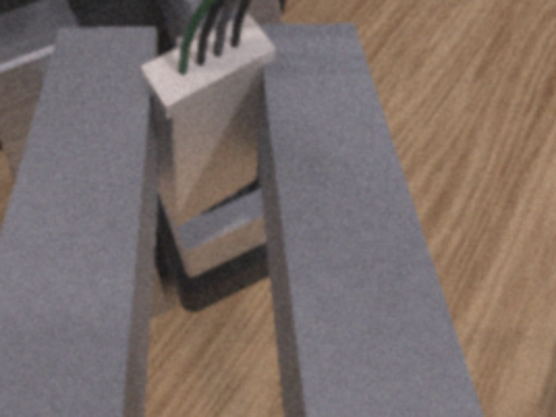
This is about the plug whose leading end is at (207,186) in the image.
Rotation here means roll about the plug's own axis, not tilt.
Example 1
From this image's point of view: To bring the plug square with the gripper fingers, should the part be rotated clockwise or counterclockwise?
clockwise
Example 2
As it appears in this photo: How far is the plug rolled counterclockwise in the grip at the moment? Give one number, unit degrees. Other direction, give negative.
+30.0
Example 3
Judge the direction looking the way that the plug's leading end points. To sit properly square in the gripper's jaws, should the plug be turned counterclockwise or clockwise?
clockwise
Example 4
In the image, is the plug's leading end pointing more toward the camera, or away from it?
away
